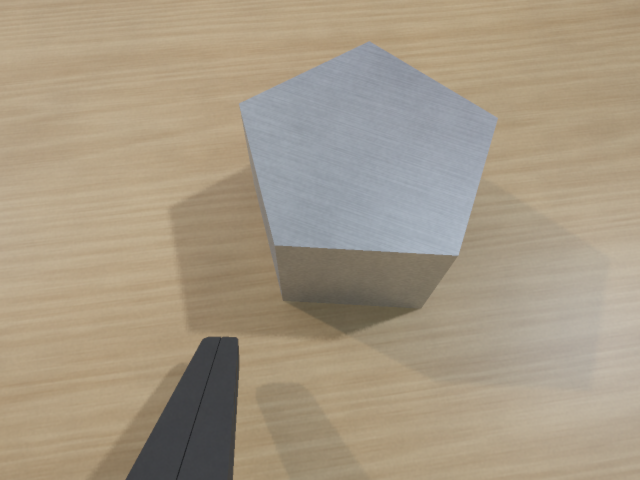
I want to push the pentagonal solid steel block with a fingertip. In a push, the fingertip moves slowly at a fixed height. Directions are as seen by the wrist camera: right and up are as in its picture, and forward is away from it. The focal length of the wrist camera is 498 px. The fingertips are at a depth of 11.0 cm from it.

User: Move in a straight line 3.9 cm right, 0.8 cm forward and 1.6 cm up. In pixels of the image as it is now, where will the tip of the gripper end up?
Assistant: [393, 271]

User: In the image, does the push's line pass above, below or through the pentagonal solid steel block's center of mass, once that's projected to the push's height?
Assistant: Below it

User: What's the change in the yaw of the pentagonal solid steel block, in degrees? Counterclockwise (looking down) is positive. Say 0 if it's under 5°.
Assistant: 15

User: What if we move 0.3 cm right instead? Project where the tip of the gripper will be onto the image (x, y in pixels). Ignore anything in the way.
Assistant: [238, 346]
